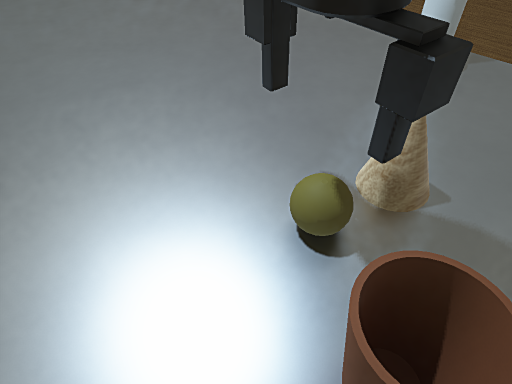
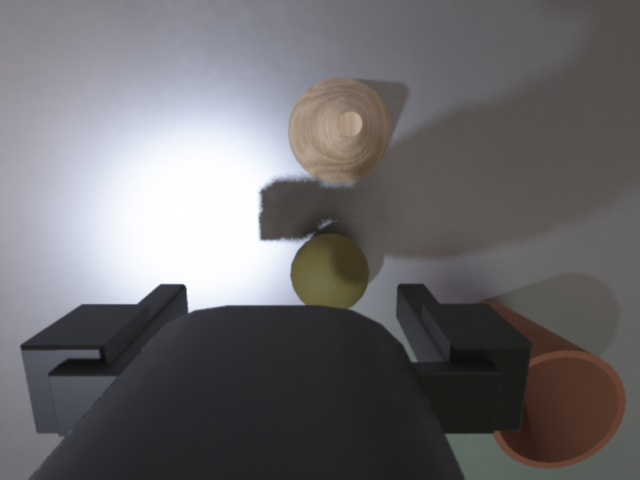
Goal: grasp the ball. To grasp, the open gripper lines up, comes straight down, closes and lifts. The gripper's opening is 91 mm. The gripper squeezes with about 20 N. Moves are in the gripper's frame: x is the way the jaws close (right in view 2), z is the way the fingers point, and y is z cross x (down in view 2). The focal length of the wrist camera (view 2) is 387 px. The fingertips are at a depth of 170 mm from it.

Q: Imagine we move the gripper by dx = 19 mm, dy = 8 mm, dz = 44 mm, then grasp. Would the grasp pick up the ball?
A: No

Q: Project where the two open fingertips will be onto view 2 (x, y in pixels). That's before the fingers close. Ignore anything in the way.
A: (249, 284) and (413, 284)

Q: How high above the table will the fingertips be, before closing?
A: 46 mm

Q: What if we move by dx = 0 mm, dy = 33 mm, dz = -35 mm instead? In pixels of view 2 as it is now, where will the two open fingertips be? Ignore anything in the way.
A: (164, 422) and (411, 420)

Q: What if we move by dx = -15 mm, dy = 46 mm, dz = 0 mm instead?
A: (163, 395) and (359, 394)
